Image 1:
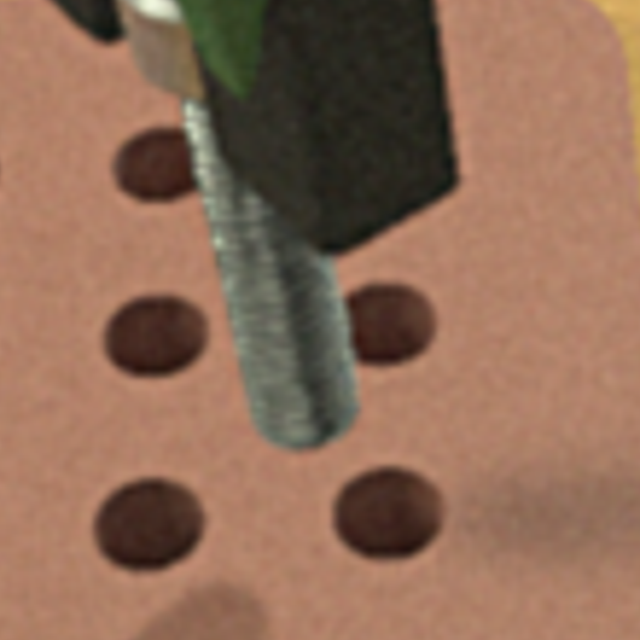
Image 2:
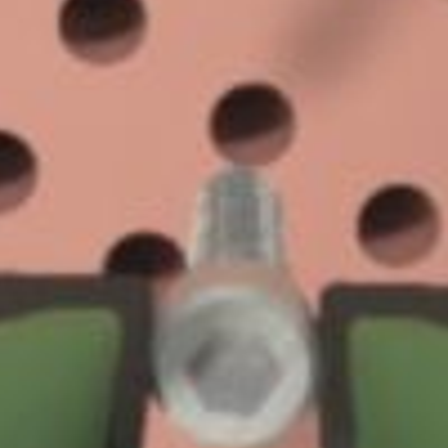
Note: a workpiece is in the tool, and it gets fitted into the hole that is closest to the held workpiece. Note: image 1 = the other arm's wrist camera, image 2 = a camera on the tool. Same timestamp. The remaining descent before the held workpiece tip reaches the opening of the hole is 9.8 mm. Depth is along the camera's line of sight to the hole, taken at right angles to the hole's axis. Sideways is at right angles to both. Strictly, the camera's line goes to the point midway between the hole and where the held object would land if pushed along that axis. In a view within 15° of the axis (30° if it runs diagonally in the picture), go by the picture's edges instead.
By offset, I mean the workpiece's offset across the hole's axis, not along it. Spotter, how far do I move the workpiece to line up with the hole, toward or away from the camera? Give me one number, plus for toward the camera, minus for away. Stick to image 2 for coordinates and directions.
+2.0 mm

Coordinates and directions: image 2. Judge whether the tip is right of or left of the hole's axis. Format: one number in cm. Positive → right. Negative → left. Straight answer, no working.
-0.32

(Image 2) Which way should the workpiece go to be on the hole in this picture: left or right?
right

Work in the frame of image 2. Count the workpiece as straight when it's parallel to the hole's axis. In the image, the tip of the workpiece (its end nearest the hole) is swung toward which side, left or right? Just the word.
right

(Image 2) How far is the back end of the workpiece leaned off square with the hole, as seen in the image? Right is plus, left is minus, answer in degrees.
-6°

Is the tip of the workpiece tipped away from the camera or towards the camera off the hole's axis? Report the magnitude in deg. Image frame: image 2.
3° away

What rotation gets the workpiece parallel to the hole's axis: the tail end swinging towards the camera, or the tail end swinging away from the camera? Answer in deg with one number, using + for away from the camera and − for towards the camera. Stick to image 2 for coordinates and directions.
+3

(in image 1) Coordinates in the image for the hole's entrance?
x=388, y=513

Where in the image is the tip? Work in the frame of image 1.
x=306, y=413

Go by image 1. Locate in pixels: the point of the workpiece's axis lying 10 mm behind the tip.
x=279, y=281

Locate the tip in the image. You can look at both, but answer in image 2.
x=238, y=207

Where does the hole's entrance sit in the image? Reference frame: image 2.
x=252, y=125

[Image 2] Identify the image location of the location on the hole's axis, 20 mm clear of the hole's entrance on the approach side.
x=290, y=205

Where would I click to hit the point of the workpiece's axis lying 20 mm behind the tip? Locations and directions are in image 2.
x=235, y=302

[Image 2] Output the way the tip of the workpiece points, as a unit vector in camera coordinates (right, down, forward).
[0.01, -0.11, 0.99]

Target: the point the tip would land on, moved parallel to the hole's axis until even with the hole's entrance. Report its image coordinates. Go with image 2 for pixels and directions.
x=223, y=167

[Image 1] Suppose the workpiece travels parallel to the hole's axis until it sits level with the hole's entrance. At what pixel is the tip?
x=320, y=517

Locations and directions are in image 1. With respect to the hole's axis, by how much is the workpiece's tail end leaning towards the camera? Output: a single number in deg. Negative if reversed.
-6

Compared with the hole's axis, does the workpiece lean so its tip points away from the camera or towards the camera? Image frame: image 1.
towards
